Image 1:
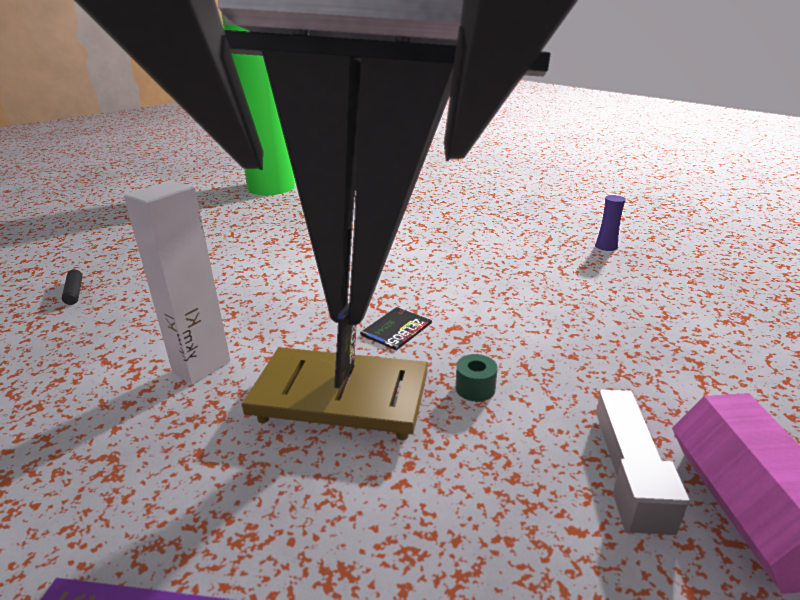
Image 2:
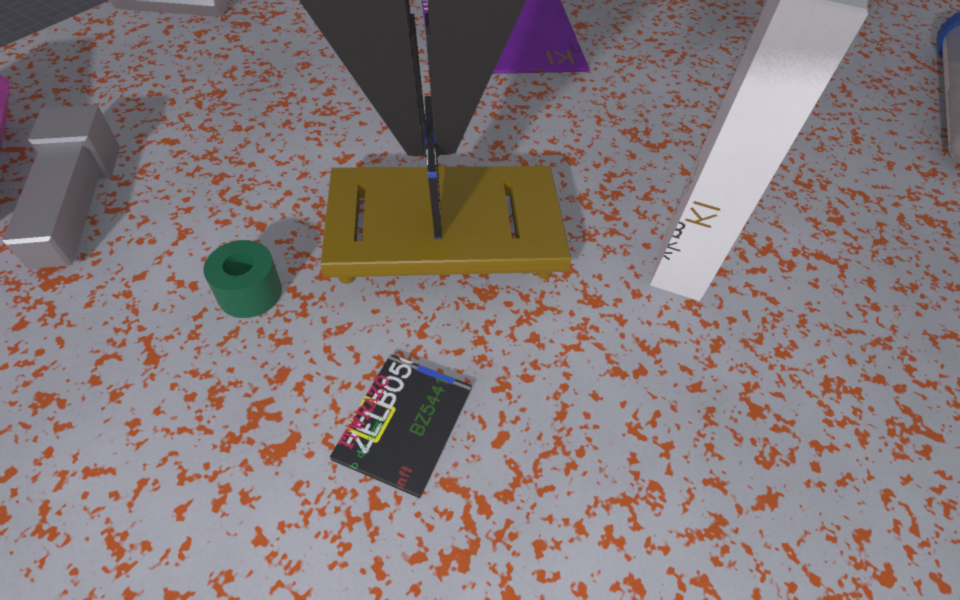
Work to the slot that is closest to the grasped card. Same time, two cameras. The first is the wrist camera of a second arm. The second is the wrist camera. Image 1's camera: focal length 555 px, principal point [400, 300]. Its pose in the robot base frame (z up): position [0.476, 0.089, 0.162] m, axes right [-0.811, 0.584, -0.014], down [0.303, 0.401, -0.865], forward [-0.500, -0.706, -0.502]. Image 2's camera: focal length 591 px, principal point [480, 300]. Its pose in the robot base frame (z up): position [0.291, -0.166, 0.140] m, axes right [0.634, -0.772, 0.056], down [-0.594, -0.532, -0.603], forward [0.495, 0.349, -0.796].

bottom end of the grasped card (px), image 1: [344, 376]

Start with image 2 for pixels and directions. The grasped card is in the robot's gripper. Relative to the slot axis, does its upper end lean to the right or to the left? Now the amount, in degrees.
left, 3 degrees

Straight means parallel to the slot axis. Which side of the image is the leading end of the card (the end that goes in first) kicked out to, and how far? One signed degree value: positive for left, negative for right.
-3°
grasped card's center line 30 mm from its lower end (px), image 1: [348, 309]
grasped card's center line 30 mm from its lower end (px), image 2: [430, 138]
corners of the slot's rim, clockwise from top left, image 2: [431, 182], [439, 182], [442, 239], [433, 239]
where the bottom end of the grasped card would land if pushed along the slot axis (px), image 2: [436, 210]
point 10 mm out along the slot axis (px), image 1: [343, 363]
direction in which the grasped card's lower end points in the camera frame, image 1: [-0.09, 0.95, 0.29]
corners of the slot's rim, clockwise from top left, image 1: [349, 364], [354, 365], [340, 400], [334, 400]
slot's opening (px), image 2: [436, 210]

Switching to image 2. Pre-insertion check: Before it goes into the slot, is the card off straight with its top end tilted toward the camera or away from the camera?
Its top end is tilted 14° toward the camera.

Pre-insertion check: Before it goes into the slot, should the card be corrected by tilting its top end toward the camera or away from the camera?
Its top end should be tilted 14° away from the camera.
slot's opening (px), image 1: [345, 382]

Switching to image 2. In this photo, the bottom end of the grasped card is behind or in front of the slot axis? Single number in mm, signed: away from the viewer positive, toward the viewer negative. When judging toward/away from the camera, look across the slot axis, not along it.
0
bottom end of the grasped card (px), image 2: [436, 202]
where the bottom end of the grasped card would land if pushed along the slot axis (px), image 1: [345, 381]
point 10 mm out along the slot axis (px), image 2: [436, 185]
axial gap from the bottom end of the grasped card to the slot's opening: 3 mm

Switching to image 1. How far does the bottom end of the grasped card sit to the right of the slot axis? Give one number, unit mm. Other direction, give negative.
0
